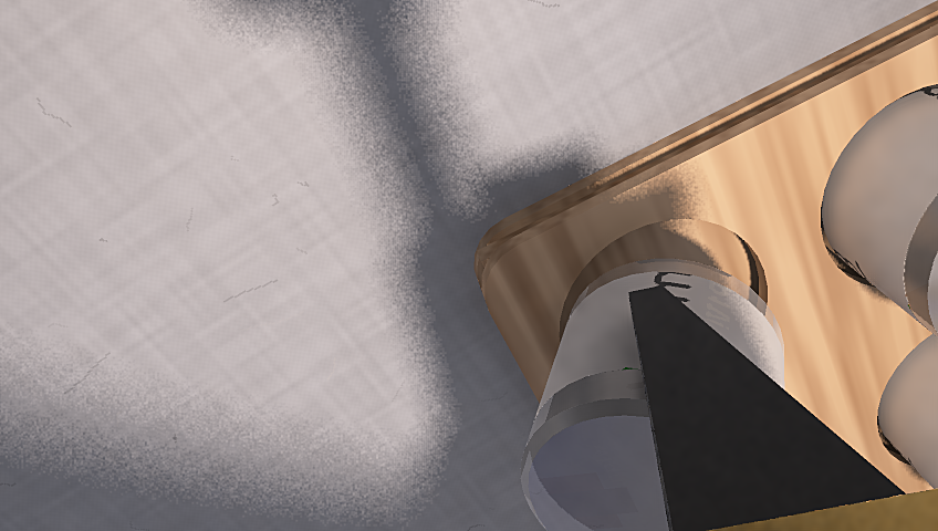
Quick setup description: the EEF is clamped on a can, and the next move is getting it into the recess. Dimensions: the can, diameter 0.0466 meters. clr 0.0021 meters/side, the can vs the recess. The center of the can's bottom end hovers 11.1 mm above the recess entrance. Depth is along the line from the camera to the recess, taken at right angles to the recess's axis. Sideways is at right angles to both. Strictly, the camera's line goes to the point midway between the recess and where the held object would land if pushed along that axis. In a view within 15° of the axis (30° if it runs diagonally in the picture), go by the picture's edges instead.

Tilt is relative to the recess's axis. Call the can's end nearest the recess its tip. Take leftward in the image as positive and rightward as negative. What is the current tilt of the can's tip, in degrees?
-25°
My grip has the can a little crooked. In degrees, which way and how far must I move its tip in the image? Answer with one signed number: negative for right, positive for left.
25°
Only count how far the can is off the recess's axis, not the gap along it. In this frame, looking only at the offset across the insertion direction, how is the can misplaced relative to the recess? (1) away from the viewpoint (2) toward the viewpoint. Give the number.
2
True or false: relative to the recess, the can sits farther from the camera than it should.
False
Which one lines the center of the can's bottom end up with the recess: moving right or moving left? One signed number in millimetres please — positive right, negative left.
1.7
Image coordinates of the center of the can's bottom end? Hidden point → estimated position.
(672, 342)
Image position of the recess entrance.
(664, 318)
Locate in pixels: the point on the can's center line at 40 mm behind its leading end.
(650, 474)
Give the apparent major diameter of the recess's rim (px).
219 px
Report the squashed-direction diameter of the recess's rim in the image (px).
174 px
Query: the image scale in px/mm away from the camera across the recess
3.4
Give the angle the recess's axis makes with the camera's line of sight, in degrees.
38 degrees
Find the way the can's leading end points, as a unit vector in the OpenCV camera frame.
[0.29, -0.54, 0.79]
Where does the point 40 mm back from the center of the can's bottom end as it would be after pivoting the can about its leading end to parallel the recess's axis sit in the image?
(754, 459)
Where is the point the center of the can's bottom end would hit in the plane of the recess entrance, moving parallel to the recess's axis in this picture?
(654, 317)
